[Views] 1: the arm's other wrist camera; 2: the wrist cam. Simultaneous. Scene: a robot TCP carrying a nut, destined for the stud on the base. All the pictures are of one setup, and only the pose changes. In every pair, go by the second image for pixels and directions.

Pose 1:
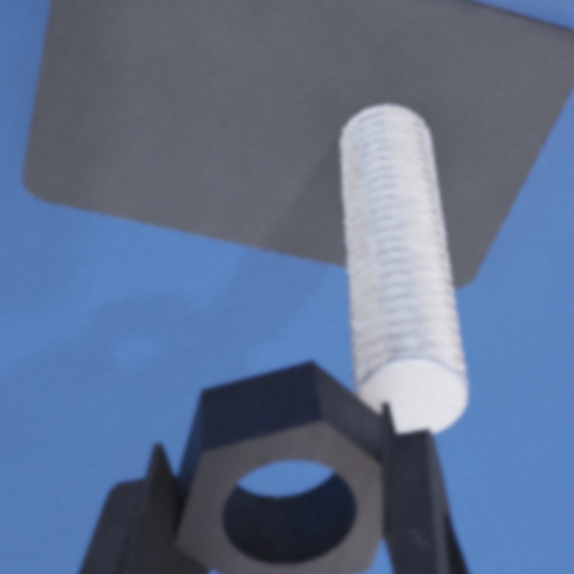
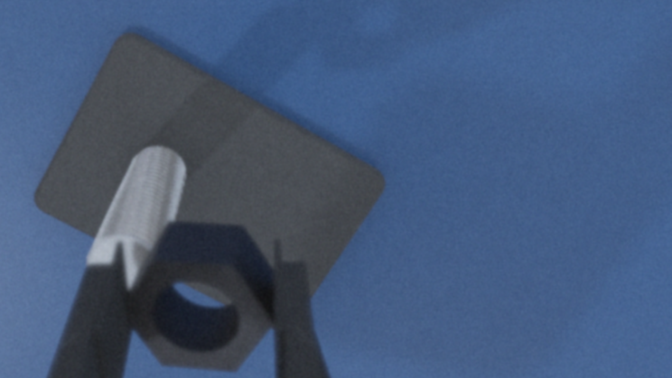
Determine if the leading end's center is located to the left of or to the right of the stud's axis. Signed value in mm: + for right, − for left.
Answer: 10.8
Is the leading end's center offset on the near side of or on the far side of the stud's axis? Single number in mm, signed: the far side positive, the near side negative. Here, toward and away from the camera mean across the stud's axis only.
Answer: -3.2
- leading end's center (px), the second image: x=209, y=274

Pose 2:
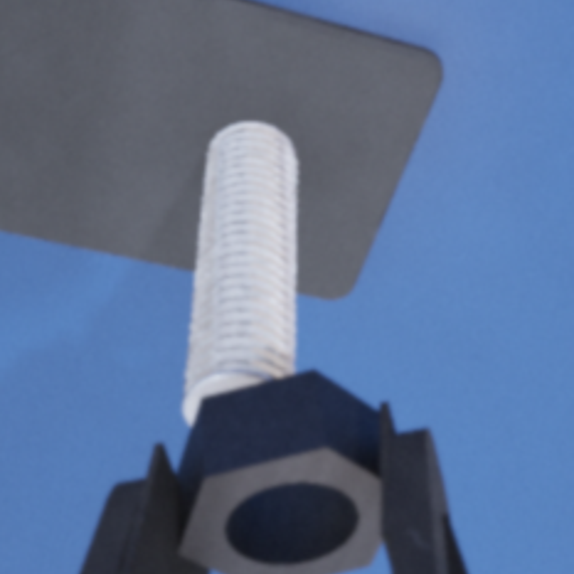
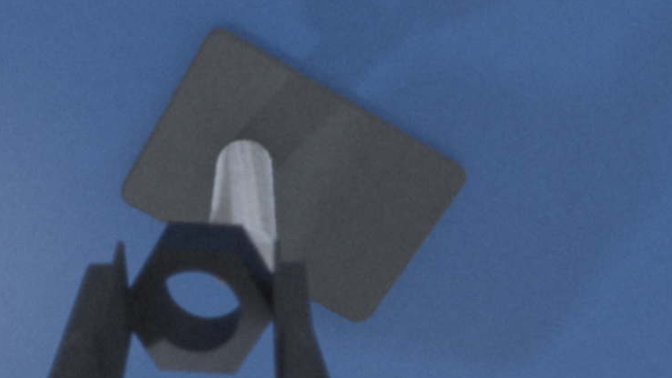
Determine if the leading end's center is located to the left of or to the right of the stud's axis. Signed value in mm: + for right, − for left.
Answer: -4.1
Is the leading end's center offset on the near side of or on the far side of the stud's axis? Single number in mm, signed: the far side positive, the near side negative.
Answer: 1.0
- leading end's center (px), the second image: x=207, y=280

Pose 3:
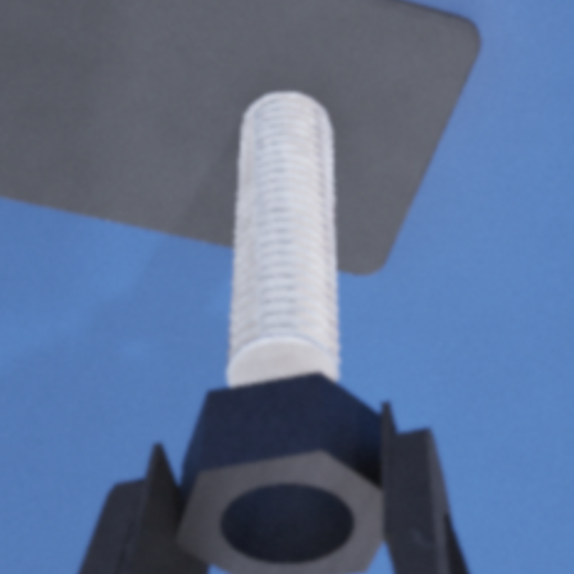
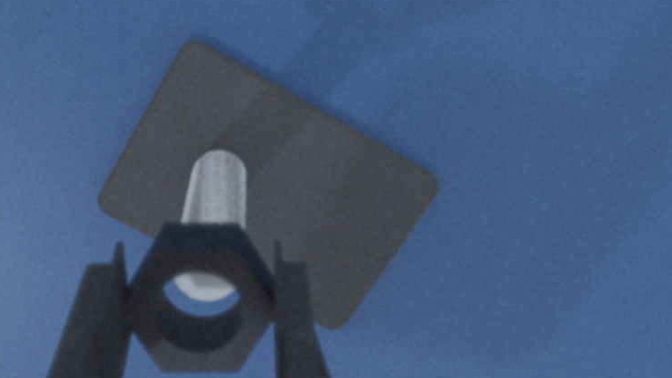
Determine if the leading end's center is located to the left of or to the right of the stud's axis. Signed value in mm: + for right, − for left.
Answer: -0.3
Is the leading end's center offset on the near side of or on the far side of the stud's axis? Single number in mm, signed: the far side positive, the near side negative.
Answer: -1.7
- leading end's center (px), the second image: x=203, y=279
